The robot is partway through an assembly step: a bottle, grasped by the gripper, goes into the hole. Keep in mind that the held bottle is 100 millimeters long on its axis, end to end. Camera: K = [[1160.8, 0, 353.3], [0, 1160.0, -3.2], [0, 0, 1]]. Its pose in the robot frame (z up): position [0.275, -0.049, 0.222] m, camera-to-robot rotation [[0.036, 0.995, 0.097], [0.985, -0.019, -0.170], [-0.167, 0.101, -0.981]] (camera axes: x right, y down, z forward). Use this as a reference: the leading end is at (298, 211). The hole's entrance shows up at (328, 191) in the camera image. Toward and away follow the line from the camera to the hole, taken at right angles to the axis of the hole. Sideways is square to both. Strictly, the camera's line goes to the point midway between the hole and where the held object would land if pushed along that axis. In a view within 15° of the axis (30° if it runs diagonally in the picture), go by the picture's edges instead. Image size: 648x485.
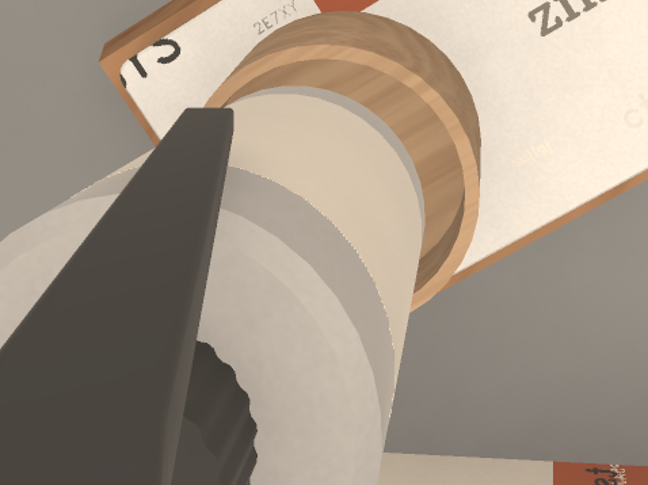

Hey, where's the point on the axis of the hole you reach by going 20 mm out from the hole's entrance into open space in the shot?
(310, 237)
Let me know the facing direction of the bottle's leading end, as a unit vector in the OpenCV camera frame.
[0.10, -0.03, 0.99]
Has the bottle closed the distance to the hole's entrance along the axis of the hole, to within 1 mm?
No
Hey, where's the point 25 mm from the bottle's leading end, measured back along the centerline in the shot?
(270, 250)
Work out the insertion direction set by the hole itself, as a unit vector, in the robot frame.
[-0.09, -0.05, -0.99]
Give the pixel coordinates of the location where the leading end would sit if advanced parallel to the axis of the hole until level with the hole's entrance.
(310, 183)
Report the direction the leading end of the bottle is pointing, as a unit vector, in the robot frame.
[0.07, -0.07, -1.00]
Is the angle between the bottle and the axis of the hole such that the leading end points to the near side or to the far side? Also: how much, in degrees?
Far side, 8°
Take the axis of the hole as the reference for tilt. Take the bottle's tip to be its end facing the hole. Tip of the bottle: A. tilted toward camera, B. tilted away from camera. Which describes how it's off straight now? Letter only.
B
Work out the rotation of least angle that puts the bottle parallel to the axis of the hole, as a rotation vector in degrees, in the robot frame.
[1, 9, -1]
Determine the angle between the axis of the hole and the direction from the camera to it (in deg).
22°
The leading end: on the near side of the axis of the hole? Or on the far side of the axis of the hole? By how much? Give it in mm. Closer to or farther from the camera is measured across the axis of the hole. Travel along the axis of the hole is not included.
0.0 mm
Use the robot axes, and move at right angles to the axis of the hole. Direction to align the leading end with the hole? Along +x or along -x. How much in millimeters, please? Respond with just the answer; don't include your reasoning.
+x, 1.4 mm
